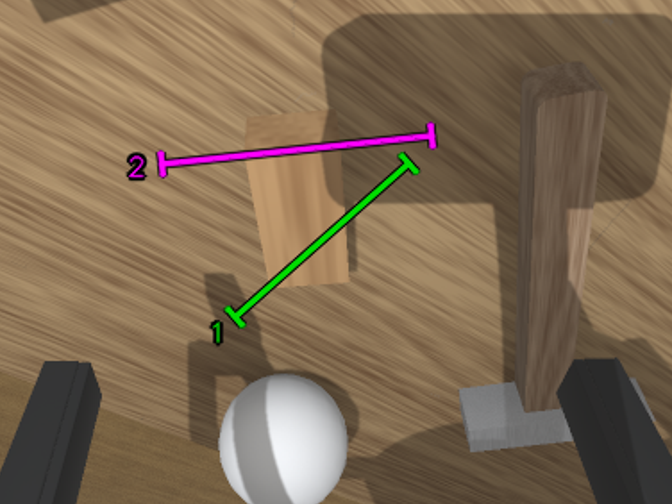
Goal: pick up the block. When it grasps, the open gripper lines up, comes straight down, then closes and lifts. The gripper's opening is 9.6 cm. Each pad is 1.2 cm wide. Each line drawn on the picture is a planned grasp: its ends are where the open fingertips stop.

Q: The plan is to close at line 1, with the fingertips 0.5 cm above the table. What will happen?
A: It slips out as the fingers close.
